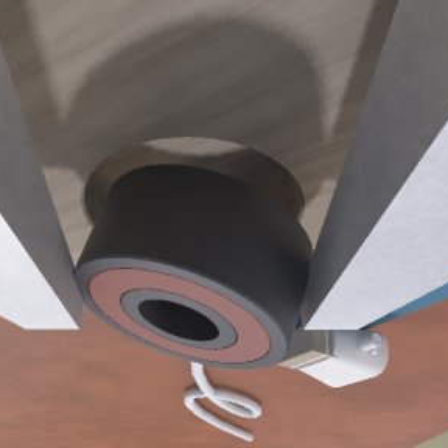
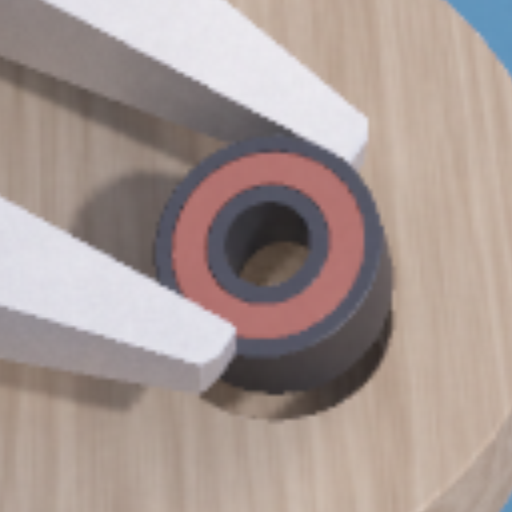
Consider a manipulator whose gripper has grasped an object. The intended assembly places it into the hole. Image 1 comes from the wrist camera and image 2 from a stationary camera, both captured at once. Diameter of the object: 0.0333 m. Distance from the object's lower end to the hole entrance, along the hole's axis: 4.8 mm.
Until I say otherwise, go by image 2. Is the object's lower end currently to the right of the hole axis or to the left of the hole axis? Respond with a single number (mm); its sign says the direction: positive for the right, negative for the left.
0.9

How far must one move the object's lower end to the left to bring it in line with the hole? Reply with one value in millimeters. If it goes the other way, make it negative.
0.9

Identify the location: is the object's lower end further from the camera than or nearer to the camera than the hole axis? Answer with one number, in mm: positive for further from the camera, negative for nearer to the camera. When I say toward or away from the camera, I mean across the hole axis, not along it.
2.4

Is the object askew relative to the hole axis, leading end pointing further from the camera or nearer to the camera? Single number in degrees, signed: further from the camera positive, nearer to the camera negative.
14

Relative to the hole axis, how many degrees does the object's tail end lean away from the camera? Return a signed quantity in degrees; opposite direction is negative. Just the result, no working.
-14

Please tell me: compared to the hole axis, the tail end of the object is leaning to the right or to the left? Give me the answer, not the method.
Left

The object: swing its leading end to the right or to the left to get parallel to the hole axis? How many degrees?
Left, 9 deg
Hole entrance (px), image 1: [192, 213]
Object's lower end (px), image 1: [208, 239]
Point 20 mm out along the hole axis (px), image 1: [188, 330]
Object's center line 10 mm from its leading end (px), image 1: [188, 294]
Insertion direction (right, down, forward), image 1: [0.03, -0.95, 0.32]
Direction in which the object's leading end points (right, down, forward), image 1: [0.31, -0.90, 0.32]
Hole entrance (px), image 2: [274, 317]
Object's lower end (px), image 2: [281, 283]
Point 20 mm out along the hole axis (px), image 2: [276, 232]
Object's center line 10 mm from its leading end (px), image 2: [272, 256]
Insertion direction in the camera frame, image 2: [-0.02, 0.79, 0.62]
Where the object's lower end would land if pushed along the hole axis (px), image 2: [281, 303]
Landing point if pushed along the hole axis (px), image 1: [208, 212]
